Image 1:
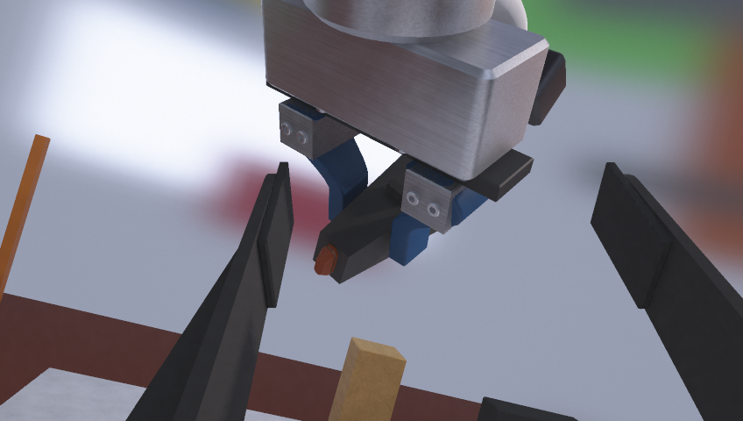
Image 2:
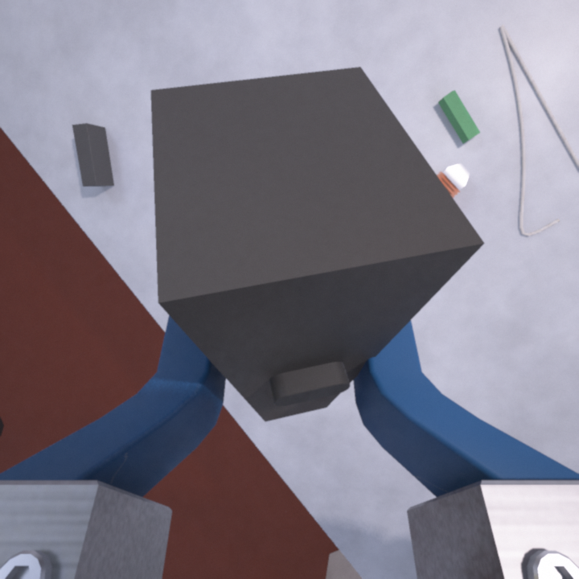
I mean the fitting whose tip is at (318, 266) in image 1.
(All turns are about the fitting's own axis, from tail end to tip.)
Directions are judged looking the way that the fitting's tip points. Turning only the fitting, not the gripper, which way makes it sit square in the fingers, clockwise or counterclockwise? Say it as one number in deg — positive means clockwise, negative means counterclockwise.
13
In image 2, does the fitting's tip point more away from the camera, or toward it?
away
